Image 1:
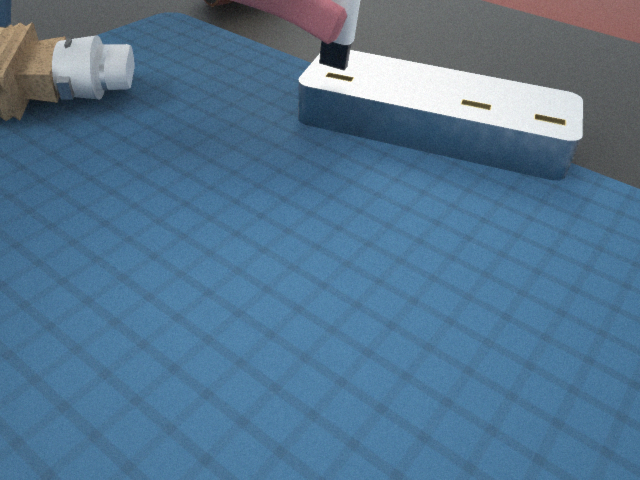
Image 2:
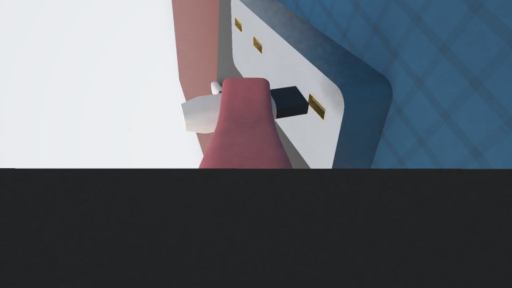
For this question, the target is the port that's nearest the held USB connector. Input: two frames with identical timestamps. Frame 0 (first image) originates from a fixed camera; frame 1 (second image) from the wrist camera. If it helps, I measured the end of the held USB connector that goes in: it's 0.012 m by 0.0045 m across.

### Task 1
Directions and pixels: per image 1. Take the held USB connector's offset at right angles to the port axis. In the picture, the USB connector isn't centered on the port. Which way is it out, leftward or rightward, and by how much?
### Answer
Leftward, 3.2 mm
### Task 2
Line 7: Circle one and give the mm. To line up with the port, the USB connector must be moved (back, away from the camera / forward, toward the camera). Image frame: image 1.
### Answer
Back, away from the camera, 4.9 mm
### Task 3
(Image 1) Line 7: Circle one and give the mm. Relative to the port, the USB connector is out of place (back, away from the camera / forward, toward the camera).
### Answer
Forward, toward the camera, 4.9 mm
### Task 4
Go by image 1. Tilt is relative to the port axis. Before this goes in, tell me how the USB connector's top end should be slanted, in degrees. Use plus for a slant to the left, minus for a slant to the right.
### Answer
+3.9°
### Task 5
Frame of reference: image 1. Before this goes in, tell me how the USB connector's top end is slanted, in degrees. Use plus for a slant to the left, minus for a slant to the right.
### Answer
-3.9°
